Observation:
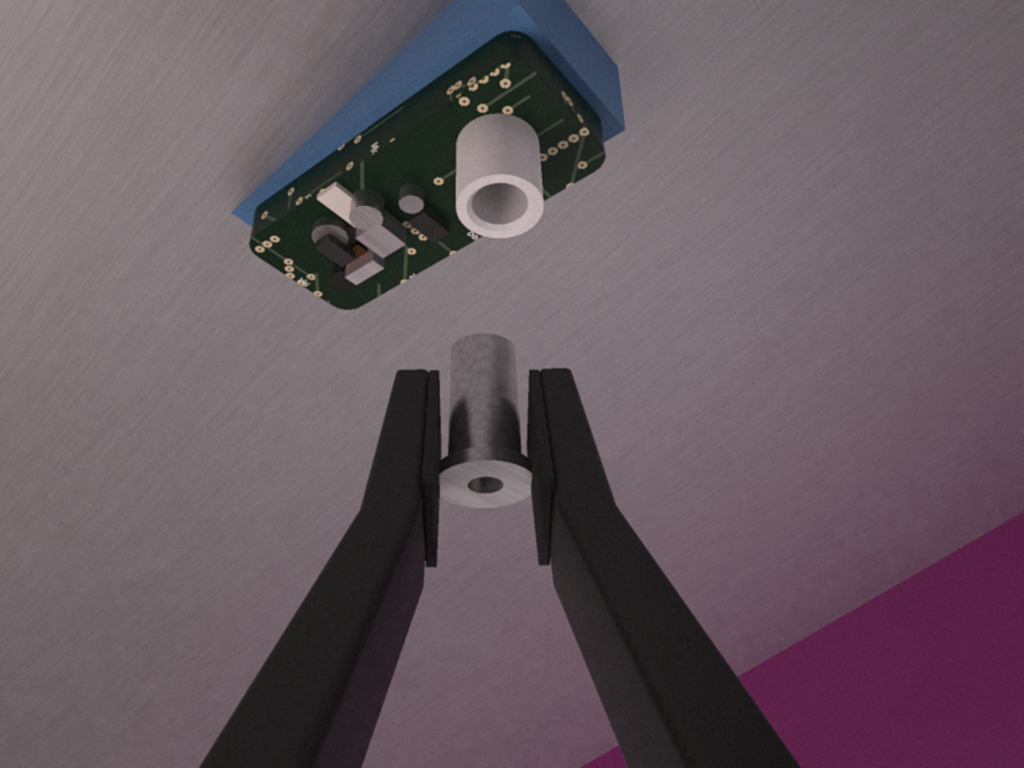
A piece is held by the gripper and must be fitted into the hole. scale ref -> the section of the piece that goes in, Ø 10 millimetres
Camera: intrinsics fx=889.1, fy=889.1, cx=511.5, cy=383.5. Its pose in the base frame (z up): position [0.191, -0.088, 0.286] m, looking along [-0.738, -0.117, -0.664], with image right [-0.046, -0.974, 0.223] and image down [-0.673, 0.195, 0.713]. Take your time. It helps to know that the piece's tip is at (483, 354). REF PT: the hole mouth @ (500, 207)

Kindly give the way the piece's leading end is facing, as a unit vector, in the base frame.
[0.14, -0.19, -0.97]
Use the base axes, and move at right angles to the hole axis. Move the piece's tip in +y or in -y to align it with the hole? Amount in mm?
-y, 3.2 mm
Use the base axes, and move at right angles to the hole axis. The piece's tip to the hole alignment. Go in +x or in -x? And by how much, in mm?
-x, 7.9 mm
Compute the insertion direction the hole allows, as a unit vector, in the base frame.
[0.14, -0.19, -0.97]
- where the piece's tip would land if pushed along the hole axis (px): (479, 174)
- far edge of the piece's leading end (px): (483, 373)
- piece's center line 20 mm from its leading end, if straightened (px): (485, 475)
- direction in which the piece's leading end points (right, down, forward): [-0.03, -0.83, 0.56]
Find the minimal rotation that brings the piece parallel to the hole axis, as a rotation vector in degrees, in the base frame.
[0, 0, 0]
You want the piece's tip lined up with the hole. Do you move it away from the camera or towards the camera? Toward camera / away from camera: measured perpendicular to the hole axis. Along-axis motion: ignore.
away
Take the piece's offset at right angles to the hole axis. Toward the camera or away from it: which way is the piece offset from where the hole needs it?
Toward
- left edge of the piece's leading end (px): (448, 354)
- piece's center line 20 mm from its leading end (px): (485, 475)
